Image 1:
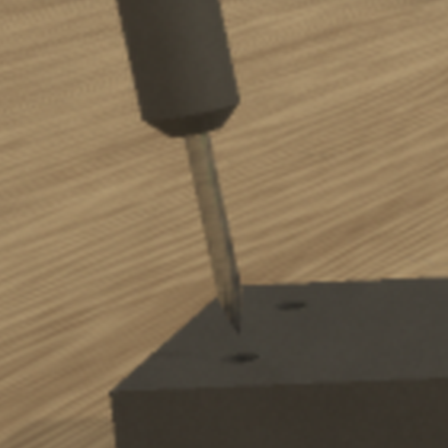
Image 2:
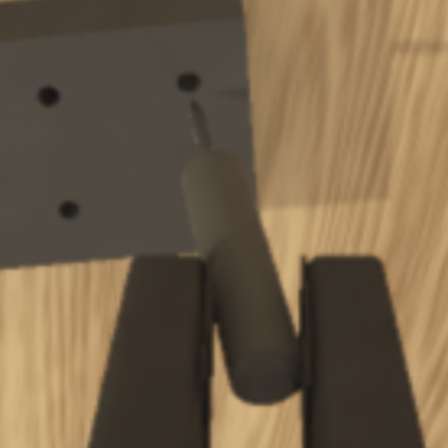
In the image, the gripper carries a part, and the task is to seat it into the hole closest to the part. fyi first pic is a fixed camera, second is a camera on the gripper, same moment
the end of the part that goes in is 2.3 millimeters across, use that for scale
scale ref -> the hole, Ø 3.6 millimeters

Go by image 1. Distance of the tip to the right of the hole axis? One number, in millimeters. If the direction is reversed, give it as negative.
0.2
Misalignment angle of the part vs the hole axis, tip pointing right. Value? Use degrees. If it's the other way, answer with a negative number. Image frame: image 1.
6
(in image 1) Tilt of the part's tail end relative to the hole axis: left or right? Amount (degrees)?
Left, 6°
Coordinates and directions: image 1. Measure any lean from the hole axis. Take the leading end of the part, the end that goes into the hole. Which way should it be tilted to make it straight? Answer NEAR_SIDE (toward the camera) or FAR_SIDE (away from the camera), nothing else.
FAR_SIDE
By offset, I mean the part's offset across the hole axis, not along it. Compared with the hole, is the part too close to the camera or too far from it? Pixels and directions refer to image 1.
Too far
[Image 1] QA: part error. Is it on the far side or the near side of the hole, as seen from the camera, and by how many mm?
Far side, 2.1 mm
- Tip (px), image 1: x=238, y=334
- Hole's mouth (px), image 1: x=239, y=358
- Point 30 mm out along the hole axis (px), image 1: x=204, y=27
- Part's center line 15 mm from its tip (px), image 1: x=204, y=173
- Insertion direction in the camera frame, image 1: [0.06, 0.97, 0.23]
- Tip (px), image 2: x=192, y=100
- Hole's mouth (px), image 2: x=189, y=82
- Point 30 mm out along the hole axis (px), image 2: x=195, y=197
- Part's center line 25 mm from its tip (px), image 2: x=218, y=194
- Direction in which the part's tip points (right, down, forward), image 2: [-0.18, -0.62, 0.76]
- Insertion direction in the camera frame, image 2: [-0.07, -0.63, 0.77]
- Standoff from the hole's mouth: 1.8 mm
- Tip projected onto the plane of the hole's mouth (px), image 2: x=192, y=94
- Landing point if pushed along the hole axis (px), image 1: x=240, y=353
